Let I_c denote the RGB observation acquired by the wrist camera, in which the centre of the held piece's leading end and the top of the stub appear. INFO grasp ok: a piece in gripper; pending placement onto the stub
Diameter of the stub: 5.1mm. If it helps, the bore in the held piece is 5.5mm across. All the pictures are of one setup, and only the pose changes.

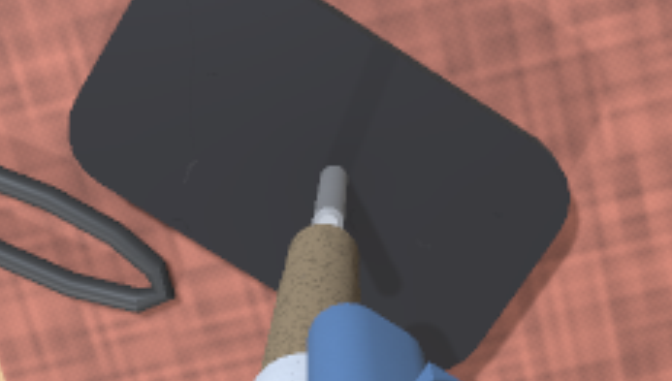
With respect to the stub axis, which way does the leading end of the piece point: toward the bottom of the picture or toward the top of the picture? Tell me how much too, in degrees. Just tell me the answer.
0 deg

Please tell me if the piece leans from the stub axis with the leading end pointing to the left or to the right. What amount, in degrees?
0 deg

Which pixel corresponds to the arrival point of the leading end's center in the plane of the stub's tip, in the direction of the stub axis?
(328, 224)

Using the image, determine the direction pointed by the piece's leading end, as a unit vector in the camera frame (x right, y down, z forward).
[0.04, -0.30, 0.95]

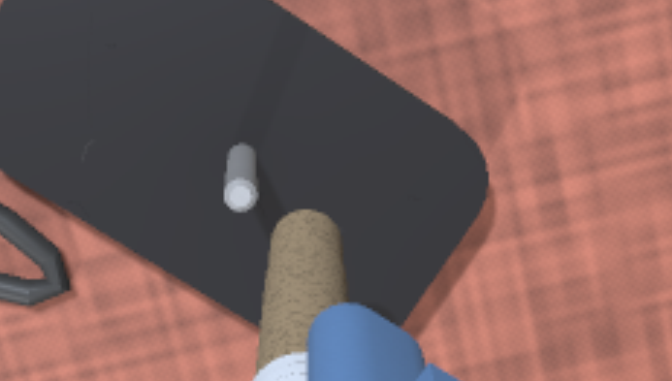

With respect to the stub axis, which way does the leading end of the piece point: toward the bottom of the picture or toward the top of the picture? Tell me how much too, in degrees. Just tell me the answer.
3 deg up

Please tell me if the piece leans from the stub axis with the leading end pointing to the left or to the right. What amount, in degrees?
2 deg right

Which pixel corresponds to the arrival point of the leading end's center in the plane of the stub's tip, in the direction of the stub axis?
(304, 232)

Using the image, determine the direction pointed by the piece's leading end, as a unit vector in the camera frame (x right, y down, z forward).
[0.00, -0.33, 0.94]

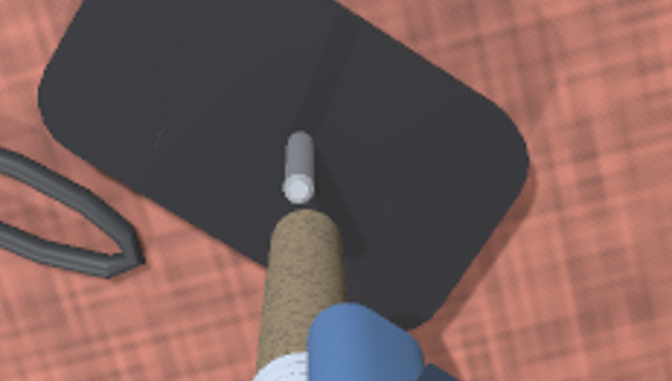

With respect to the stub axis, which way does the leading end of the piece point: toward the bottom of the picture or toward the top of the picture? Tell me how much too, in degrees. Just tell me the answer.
0 deg

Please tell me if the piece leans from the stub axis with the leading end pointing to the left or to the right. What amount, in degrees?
0 deg

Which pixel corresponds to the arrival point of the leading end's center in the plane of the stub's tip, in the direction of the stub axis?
(307, 195)

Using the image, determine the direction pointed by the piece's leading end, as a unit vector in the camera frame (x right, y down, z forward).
[0.00, -0.33, 0.94]
